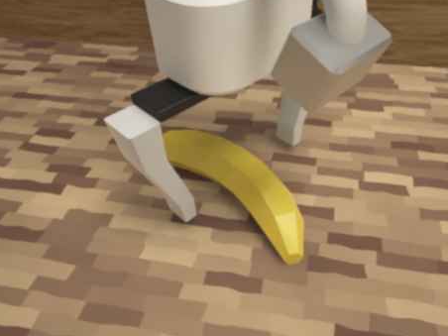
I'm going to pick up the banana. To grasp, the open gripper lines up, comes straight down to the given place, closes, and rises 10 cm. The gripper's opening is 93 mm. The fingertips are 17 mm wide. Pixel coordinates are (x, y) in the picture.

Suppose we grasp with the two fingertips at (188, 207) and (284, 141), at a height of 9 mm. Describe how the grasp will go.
It's held firmly, and lifts cleanly.
